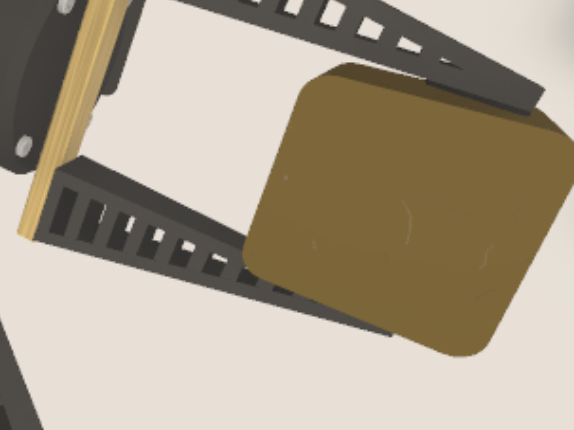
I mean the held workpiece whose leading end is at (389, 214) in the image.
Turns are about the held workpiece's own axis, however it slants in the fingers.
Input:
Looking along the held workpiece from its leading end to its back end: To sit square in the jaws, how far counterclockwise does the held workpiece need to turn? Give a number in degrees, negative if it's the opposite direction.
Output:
-5
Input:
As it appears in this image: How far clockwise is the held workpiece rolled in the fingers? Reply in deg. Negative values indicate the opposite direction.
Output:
-5
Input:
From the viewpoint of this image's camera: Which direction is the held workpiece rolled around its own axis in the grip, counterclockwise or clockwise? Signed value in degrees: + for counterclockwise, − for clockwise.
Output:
5
